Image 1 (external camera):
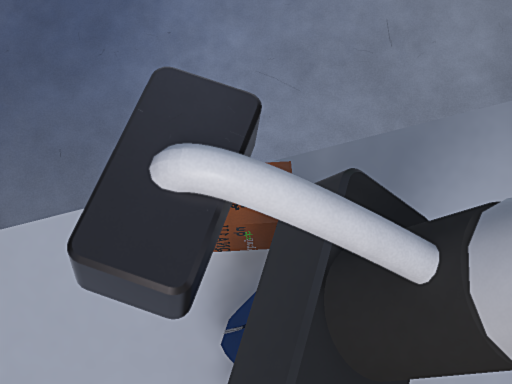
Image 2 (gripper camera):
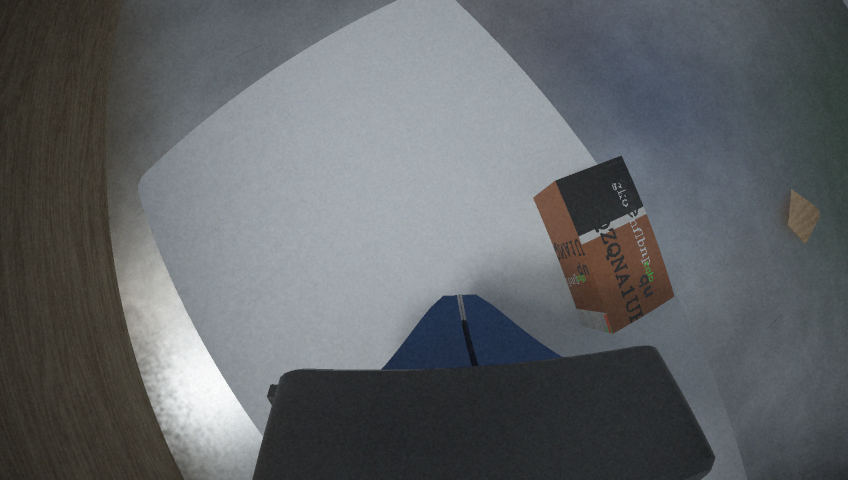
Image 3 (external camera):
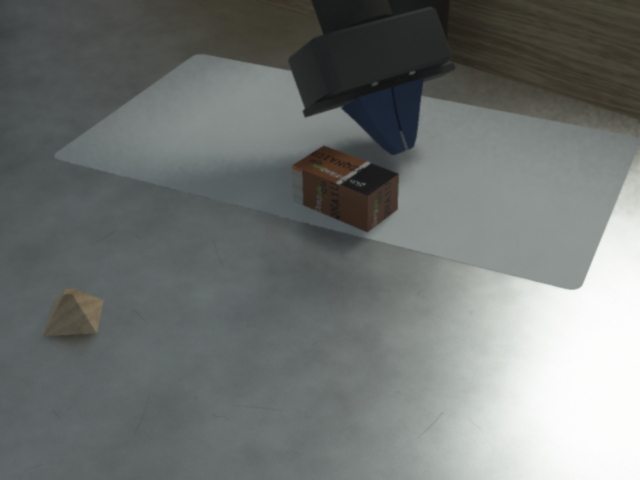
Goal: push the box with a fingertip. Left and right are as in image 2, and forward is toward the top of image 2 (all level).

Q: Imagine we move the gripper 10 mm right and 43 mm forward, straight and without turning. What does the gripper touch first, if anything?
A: Nothing

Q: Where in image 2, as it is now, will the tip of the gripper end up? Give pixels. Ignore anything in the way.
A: (480, 204)

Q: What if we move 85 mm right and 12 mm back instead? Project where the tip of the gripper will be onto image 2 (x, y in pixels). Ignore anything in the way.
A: (633, 322)
